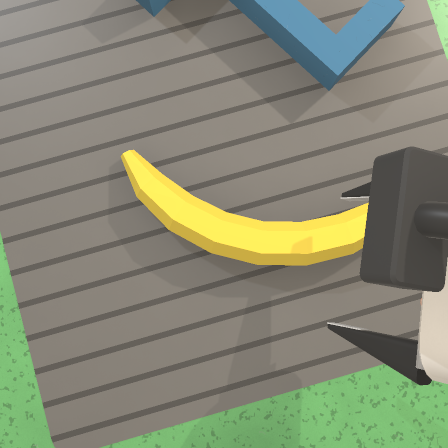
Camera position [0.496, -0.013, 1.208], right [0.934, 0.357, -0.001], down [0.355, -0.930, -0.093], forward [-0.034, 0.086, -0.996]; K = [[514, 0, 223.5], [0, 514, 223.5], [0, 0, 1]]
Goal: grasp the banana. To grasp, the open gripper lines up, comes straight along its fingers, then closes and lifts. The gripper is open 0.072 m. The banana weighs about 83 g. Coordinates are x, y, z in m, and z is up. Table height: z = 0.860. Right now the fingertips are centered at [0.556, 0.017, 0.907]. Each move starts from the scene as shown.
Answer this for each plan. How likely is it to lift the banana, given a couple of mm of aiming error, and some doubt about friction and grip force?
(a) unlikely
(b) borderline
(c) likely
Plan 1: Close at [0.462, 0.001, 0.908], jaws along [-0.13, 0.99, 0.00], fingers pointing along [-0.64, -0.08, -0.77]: a
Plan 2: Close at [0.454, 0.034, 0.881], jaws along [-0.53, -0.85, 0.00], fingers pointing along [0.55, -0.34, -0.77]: b
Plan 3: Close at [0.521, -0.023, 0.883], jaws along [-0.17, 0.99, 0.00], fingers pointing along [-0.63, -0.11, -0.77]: a
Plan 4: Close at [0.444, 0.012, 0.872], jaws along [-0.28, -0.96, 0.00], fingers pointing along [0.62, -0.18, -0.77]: c
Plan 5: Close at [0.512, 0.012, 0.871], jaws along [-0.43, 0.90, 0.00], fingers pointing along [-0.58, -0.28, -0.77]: c
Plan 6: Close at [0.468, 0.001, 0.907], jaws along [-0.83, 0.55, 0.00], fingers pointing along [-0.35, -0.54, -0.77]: a
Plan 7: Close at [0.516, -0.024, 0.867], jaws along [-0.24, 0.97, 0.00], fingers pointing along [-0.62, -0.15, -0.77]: a
